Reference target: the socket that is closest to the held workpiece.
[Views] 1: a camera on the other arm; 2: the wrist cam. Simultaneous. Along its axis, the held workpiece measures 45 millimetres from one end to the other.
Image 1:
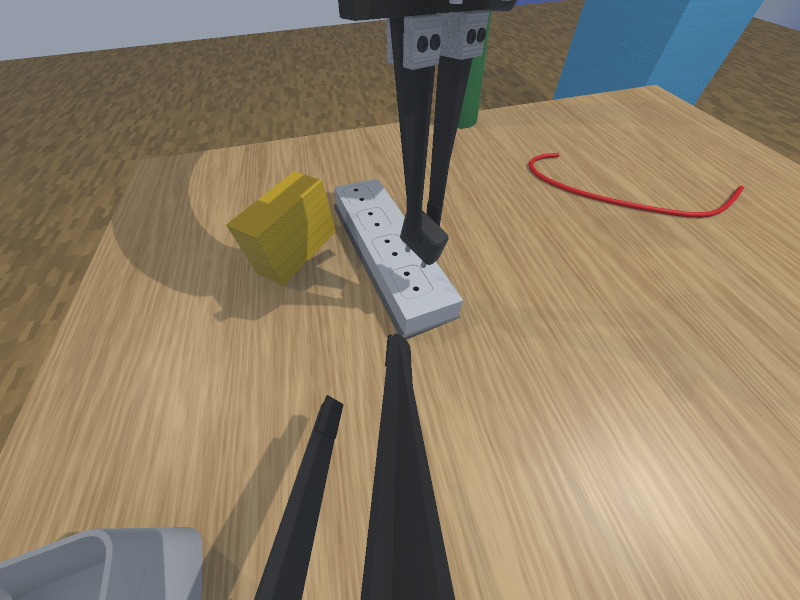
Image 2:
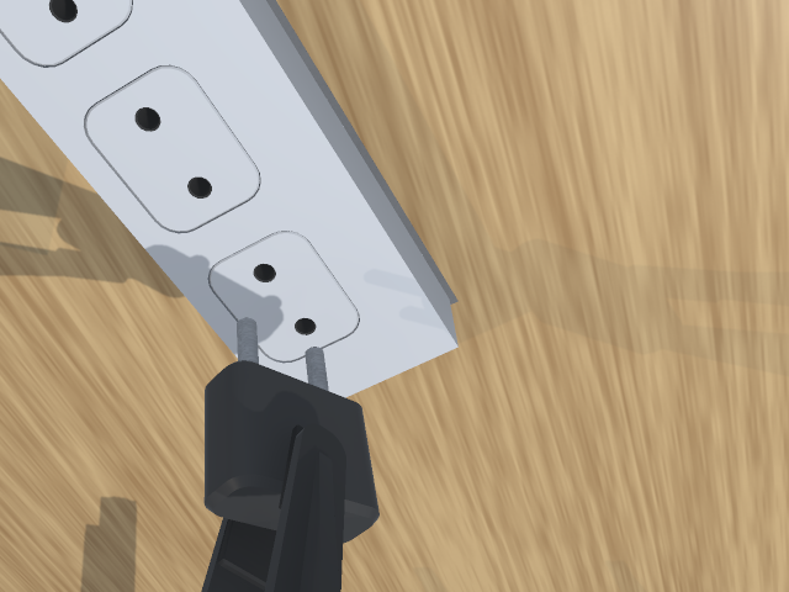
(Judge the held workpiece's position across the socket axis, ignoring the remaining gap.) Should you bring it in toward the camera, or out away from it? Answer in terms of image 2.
Out away from it
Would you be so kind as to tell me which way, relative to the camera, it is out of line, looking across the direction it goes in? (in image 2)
Toward the camera
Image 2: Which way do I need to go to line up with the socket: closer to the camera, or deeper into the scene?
Deeper into the scene.
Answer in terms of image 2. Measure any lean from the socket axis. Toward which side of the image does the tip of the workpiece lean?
Left
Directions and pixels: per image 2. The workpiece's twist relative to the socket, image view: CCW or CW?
CCW
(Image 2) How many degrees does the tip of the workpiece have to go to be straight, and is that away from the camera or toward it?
12°, away from the camera
